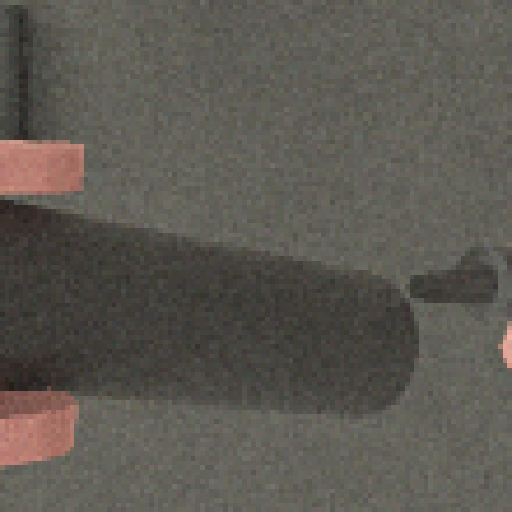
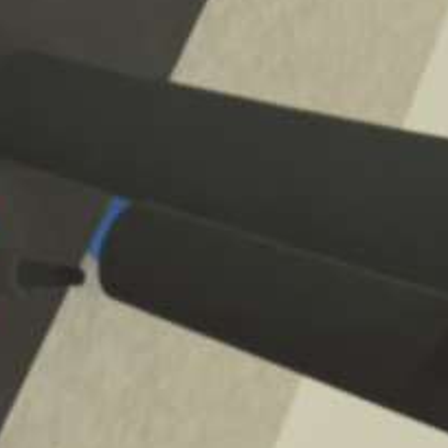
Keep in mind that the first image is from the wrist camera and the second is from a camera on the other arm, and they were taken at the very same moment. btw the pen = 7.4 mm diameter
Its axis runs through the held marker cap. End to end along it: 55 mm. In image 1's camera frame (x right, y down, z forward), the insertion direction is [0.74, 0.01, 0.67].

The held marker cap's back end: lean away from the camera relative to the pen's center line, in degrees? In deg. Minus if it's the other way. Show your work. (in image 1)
Leading end at [355, 344]
30 mm back along its center line: [128, 313]
If it were straight, that would be at [58, 370]
The difference has a component of 61.2 px towards the camera
At about 8.76 px/mm, that's 61.2 / 8.76 = 7.0 mm
Its back end leans asin(7.0 / 30) = 13° that way, so its leading end points away from the camera
Answer: -13
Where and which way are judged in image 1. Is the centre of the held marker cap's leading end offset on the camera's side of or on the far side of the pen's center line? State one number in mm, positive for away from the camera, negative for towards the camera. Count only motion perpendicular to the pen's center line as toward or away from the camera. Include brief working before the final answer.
Image 1: leading end at [355, 344], pen at [417, 287]
Image 2: leading end at [127, 249], pen at [81, 277]
Let g be the gap along the axis, d the offset away from image 1's camera, and s the offset downward in image 1
s ≈ 4.3 mm
In image 1 it looks 5.3 mm out along the axis: 0.68 g + 0.73 d - 0.01 s = 5.3
In image 2 it looks -3.6 mm across the axis (down is positive): -0.67 d - 0.74 s = -3.6
Solving: g = 7.2 mm, d = 0.6 mm
Answer: 0.6
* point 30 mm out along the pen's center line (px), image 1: [139, 305]
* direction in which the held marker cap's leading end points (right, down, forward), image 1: [0.57, 0.16, 0.80]
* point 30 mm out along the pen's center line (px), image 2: [329, 296]
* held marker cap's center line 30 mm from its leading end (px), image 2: [378, 339]
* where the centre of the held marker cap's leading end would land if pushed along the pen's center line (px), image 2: [73, 246]
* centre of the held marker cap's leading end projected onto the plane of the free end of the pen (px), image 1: [416, 339]
